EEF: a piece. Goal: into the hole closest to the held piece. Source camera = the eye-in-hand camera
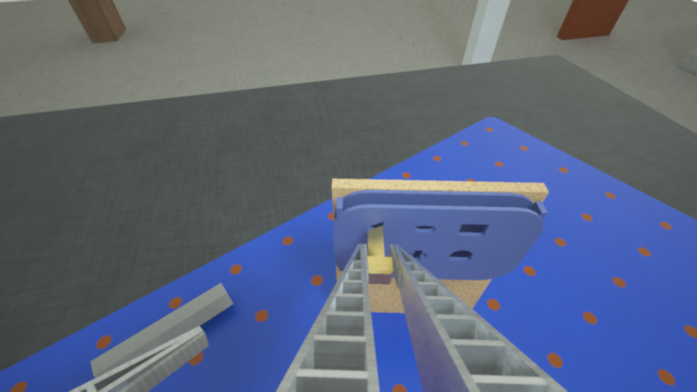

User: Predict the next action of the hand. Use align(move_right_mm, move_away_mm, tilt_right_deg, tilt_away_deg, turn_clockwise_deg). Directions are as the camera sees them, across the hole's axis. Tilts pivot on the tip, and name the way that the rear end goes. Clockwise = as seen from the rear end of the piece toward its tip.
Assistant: align(-0.1, 0.0, 0, 0, 0)
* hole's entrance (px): (377, 227)
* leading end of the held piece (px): (377, 230)
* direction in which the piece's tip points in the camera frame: [0.03, -0.72, 0.69]
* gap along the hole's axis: 1.8 mm
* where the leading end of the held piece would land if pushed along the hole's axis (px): (377, 227)
